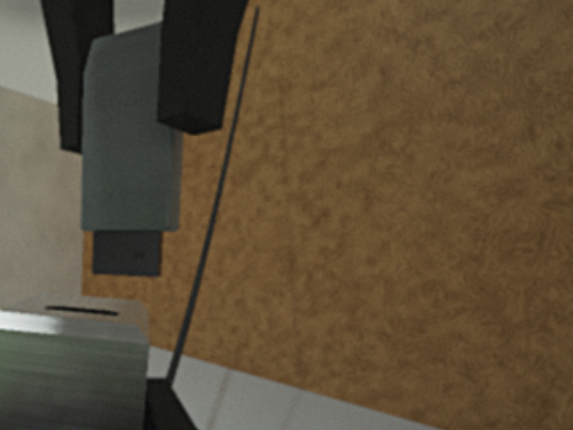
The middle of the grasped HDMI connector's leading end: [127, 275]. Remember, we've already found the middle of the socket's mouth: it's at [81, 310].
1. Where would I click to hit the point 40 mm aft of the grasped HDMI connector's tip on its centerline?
[134, 71]
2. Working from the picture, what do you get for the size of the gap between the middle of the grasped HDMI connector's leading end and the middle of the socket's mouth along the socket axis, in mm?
7 mm
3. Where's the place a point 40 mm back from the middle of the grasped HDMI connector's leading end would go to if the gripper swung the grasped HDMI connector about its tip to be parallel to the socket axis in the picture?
[143, 68]
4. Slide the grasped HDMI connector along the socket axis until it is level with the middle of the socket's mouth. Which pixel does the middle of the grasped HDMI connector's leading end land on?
[124, 309]
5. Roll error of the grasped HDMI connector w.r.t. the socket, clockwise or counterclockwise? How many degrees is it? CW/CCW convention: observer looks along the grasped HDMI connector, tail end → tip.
Clockwise, 17°
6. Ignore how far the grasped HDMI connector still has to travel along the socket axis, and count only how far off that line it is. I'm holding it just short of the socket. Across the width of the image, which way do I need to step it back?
To the left.
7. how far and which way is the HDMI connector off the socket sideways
9 mm right
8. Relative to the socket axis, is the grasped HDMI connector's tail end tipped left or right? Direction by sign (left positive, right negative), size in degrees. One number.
2
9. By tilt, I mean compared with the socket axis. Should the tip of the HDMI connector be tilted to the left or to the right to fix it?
The tip should be tilted to the left.
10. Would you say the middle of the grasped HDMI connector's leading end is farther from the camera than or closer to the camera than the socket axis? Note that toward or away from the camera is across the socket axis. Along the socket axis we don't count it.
Farther
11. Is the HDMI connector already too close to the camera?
No
